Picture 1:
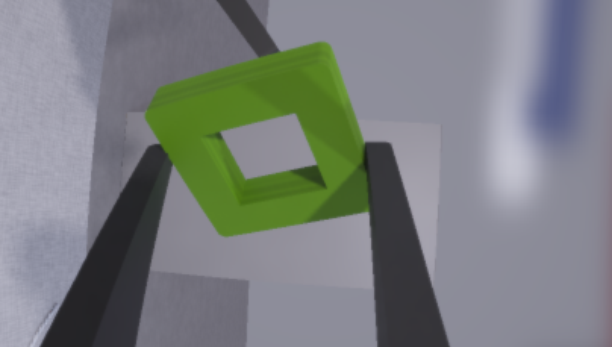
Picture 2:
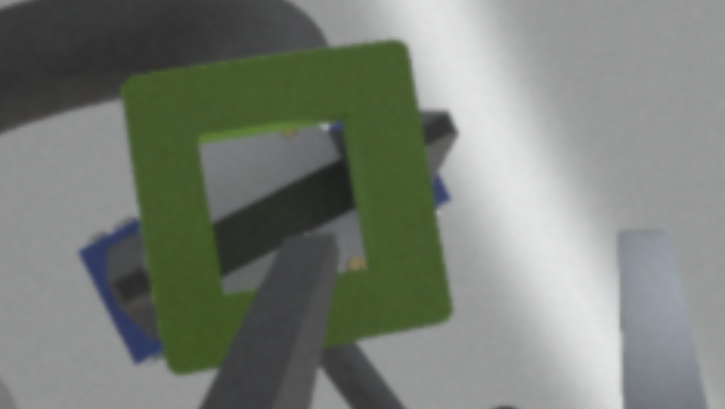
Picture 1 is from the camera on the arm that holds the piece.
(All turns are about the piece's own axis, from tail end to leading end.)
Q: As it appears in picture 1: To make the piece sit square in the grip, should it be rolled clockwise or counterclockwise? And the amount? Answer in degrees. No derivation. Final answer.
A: clockwise, 17°
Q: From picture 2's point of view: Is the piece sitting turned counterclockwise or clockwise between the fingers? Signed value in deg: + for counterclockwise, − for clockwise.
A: -17
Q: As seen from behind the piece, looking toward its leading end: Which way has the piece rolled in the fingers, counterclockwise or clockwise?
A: counterclockwise
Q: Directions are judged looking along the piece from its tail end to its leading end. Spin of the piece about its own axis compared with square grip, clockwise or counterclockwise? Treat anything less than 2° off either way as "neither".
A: counterclockwise
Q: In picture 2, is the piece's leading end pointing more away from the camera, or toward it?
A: toward
